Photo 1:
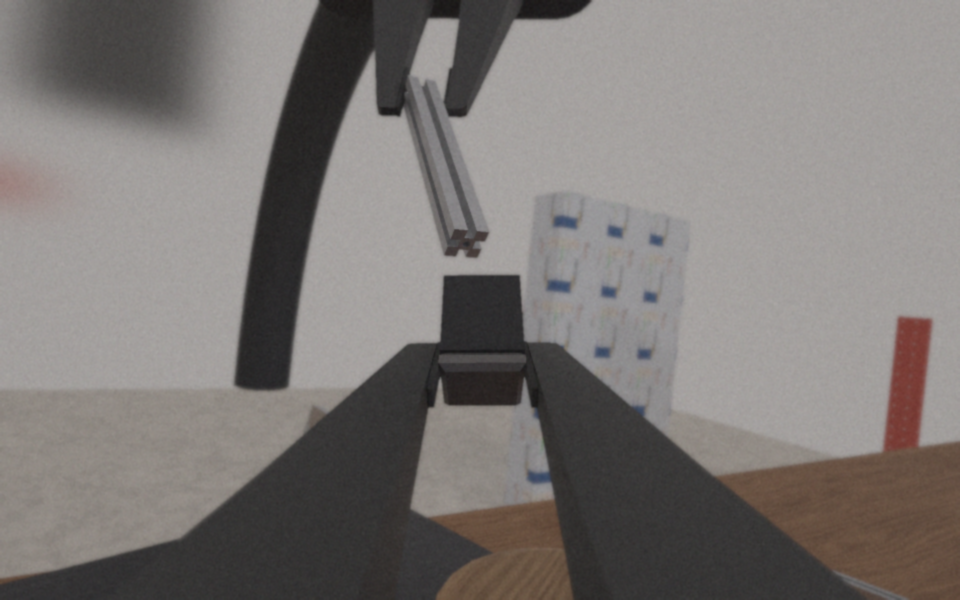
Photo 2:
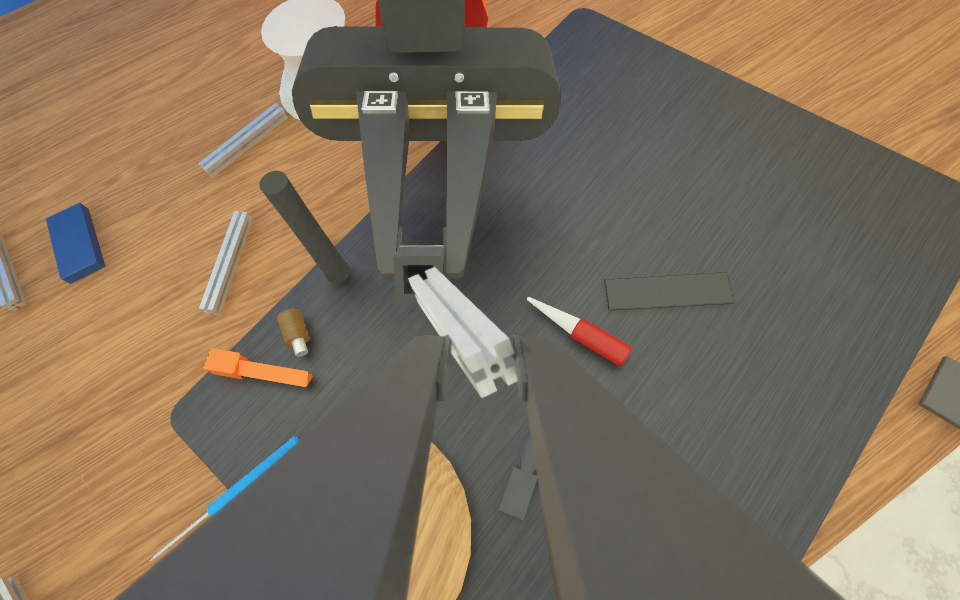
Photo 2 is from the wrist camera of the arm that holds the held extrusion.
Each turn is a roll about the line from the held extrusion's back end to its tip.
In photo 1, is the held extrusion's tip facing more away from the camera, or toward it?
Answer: toward
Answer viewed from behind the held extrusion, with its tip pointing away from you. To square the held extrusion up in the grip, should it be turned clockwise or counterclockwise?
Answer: clockwise
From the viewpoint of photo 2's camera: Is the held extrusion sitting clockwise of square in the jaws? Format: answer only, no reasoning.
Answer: no
